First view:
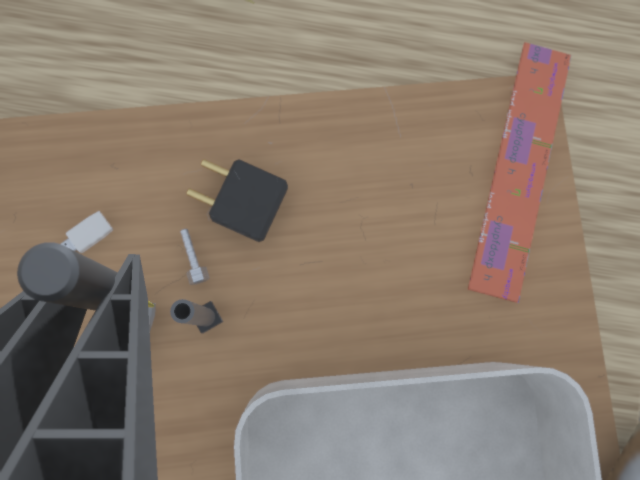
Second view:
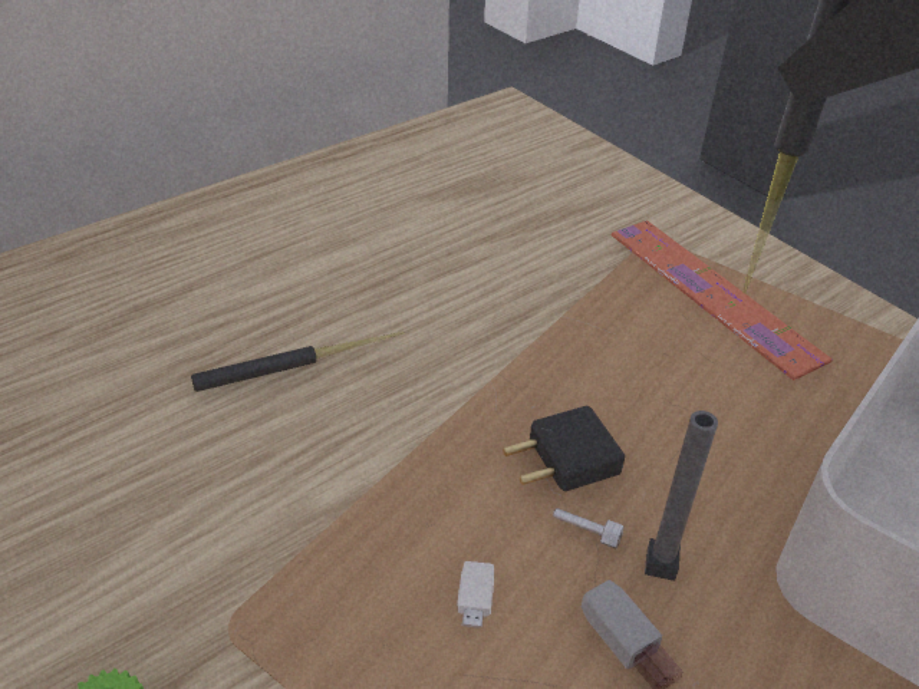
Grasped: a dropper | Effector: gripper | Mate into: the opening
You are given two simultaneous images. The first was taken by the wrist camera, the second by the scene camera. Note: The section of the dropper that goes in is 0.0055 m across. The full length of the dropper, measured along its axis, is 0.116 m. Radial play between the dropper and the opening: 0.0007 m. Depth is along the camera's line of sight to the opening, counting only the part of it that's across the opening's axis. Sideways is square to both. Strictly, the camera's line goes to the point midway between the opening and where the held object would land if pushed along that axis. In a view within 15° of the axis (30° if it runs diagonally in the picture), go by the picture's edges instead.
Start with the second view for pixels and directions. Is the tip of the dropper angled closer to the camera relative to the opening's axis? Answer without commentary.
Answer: Yes

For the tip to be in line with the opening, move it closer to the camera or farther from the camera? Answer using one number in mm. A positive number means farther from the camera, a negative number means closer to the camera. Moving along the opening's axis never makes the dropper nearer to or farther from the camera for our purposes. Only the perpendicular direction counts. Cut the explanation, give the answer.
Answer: 0.6
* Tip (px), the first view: (152, 305)
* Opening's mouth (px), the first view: (182, 311)
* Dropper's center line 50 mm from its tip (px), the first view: (124, 296)
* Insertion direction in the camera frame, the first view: [-0.05, 0.15, 0.99]
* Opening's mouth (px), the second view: (704, 420)
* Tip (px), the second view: (743, 292)
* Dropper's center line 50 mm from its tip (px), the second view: (789, 153)
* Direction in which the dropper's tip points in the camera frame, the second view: [-0.07, 0.77, 0.64]
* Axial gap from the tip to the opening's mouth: 60.6 mm
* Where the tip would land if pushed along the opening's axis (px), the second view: (705, 421)
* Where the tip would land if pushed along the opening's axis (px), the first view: (181, 312)

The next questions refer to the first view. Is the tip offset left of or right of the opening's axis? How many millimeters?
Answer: Left, 0.4 mm
